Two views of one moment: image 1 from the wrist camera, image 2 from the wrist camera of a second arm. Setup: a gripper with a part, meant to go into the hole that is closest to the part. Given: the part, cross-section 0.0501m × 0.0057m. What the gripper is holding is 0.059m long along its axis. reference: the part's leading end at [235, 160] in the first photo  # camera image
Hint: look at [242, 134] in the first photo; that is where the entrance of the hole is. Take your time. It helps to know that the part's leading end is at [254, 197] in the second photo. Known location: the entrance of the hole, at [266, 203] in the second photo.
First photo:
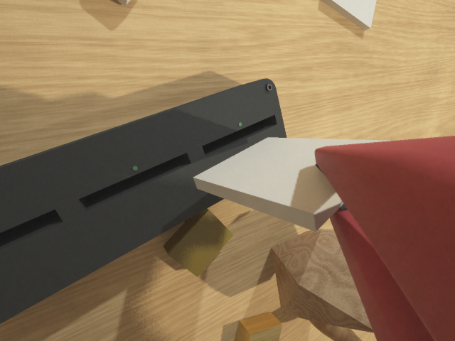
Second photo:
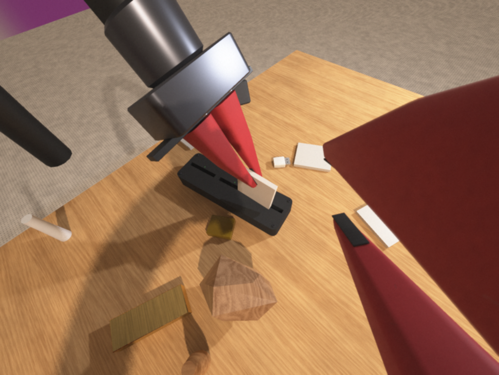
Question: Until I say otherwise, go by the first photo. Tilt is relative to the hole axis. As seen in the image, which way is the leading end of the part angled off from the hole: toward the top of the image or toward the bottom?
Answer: bottom
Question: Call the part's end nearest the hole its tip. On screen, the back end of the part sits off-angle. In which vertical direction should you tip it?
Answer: Down
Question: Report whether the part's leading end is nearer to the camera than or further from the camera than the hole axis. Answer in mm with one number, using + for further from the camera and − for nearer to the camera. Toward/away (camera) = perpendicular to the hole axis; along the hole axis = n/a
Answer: -10
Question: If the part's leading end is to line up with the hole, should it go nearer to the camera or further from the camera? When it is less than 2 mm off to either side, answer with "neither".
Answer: Further
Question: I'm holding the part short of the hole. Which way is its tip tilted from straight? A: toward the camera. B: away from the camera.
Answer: A
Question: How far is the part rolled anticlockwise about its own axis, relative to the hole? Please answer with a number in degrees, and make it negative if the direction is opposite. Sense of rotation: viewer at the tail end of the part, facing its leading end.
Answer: -1
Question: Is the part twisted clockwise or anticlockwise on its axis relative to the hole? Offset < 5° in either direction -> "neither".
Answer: neither
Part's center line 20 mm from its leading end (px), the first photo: [265, 164]
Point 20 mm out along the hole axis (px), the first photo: [264, 135]
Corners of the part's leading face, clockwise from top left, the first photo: [192, 177], [267, 137], [269, 147], [196, 188]
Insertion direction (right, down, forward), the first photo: [-0.50, -0.17, 0.85]
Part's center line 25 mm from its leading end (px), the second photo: [255, 190]
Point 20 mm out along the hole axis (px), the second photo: [266, 196]
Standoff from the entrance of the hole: 13 mm
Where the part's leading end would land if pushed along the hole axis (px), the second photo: [254, 202]
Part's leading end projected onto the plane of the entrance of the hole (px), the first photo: [223, 157]
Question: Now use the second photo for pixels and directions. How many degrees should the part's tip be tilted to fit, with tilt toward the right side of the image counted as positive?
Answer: 6°
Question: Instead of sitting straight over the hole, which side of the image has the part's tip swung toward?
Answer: Left
